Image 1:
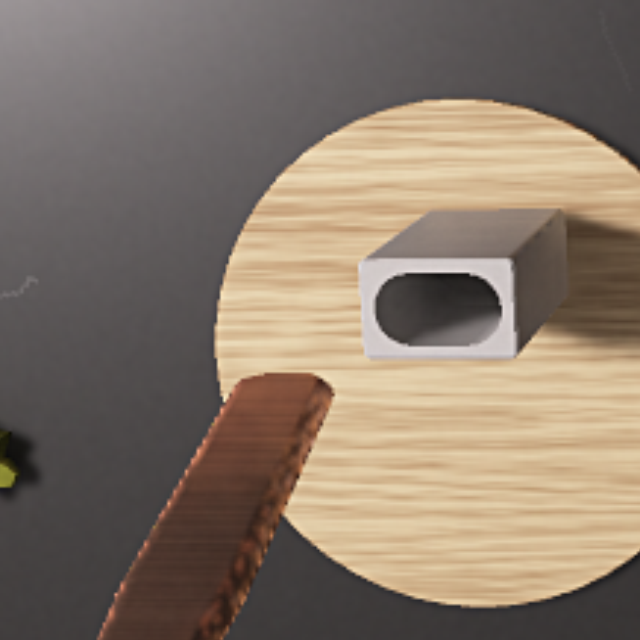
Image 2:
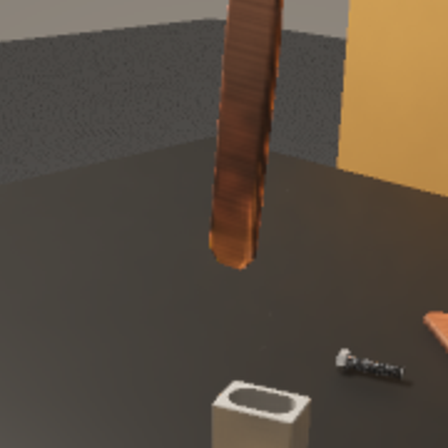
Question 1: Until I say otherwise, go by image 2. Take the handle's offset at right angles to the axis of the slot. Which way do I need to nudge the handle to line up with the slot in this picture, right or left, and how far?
Right, 10 mm

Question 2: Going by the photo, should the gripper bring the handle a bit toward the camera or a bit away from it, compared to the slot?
A bit toward the camera, 4 mm.

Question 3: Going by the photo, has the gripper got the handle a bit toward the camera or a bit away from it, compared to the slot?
A bit away from the camera, 4 mm.

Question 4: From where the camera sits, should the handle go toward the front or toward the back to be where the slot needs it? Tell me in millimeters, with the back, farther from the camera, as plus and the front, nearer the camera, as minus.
-4 mm

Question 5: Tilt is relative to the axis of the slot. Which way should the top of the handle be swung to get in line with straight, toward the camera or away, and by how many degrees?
Away from the camera, 9°

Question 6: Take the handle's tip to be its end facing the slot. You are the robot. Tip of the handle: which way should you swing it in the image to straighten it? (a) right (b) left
a
